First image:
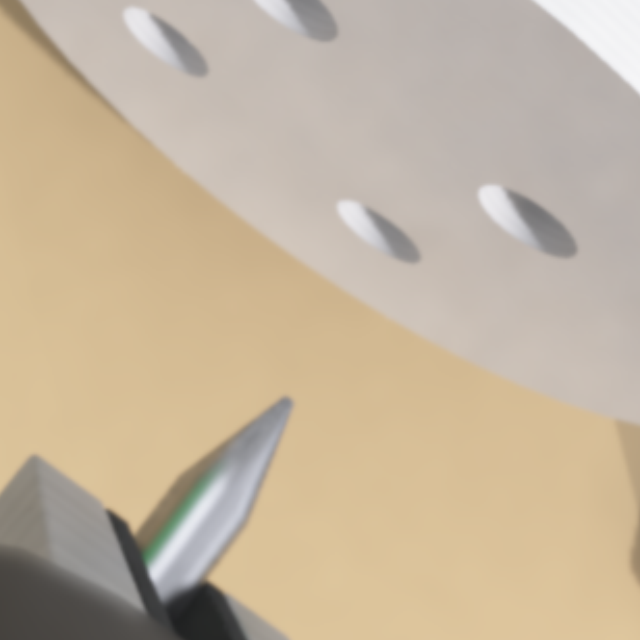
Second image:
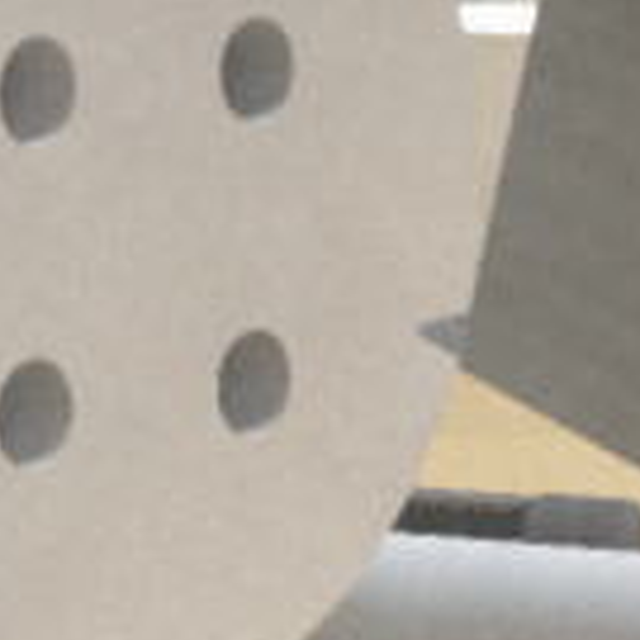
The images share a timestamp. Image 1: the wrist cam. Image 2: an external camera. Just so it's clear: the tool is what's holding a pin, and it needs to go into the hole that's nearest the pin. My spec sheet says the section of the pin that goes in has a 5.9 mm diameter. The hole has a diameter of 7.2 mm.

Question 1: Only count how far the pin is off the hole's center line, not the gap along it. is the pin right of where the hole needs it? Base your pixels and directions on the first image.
yes

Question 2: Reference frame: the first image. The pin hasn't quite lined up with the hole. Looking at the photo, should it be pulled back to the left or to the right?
It should be pulled back to the left.

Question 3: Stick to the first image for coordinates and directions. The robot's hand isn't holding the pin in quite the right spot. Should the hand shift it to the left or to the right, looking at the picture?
It should shift it to the left.

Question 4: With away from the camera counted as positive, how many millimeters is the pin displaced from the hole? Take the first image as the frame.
-5 mm

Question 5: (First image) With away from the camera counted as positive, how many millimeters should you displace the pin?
5 mm

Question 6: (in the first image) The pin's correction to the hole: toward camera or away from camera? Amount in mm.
Away from camera, 5 mm.
